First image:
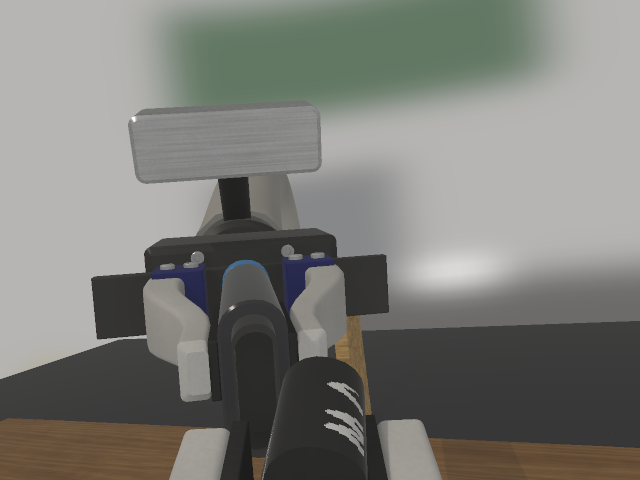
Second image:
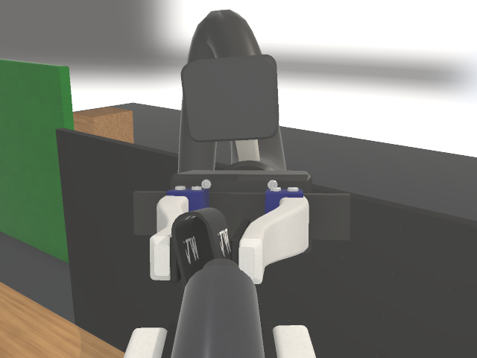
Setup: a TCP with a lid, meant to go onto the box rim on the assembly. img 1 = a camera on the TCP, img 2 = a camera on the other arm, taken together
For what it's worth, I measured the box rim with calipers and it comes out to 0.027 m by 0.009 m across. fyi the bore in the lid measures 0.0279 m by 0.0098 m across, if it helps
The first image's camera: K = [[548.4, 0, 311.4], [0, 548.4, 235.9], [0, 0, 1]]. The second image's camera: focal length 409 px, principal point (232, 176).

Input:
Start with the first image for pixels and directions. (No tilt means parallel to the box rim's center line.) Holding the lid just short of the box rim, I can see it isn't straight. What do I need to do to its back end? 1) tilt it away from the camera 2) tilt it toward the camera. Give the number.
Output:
2

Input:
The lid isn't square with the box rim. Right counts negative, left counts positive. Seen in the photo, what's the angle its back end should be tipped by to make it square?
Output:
-15°

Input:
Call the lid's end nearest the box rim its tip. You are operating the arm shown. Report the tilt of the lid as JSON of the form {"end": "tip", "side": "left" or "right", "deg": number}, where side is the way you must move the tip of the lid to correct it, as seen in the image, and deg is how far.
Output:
{"end": "tip", "side": "left", "deg": 15}

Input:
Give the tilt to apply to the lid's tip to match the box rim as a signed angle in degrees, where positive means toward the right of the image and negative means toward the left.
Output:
-15°

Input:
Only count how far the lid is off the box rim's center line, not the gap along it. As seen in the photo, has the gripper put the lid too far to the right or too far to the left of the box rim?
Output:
It has put it too far to the right.

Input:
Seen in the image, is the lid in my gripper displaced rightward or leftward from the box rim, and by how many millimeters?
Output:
Rightward, 7 mm

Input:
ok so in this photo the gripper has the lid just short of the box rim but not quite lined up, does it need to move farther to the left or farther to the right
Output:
farther to the left

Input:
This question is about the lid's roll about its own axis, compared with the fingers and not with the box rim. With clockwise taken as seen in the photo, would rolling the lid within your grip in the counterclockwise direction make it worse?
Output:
No

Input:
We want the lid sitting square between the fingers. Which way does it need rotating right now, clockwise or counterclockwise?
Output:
It needs rotating counterclockwise, by 14°.

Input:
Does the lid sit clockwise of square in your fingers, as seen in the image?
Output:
Yes

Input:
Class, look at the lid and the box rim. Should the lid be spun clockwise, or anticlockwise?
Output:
anticlockwise

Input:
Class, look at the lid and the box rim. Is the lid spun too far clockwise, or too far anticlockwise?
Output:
clockwise
